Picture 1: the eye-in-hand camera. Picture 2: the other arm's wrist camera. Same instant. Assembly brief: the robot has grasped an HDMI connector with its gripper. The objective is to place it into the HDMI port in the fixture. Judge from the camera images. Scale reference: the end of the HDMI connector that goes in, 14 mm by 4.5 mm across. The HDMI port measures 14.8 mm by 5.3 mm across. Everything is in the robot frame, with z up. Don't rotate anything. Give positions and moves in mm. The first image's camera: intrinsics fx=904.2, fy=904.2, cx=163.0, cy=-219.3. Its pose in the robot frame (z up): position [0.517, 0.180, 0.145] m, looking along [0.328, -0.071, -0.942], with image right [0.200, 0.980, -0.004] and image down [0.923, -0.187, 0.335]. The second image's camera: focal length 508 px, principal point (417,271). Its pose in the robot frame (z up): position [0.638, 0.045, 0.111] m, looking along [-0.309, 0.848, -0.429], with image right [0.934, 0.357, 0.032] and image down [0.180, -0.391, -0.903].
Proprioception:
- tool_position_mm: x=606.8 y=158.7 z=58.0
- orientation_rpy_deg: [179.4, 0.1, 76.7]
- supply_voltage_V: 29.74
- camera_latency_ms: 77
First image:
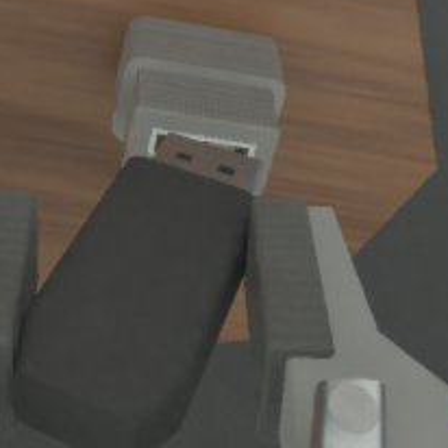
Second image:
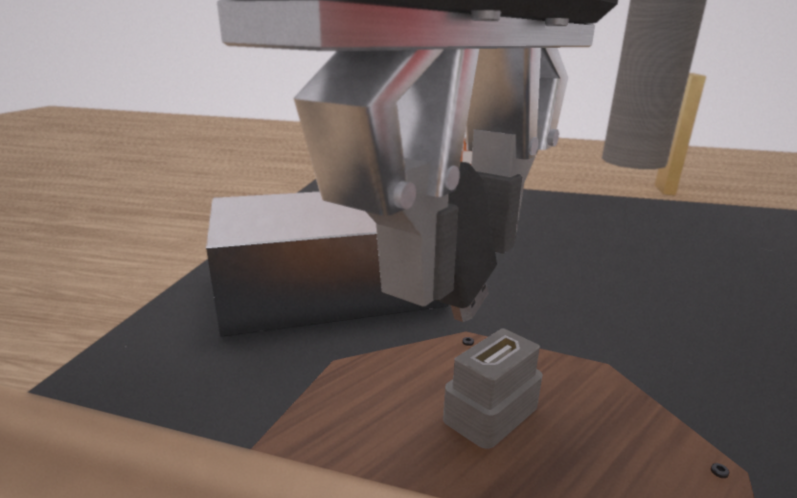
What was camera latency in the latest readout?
77 ms
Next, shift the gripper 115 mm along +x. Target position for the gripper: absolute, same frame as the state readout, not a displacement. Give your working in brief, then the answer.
Now at x=606.8 y=158.7 z=58.0
Move by x=115.0 y=0.0 z=0.0
x: 606.8 + 115.0 = 721.8
y: 158.7 + 0.0 = 158.7
z: 58.0 + 0.0 = 58.0
Answer: x=721.8 y=158.7 z=58.0
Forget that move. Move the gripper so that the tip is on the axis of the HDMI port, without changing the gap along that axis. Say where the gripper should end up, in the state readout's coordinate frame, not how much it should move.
x=615.8 y=155.3 z=58.0
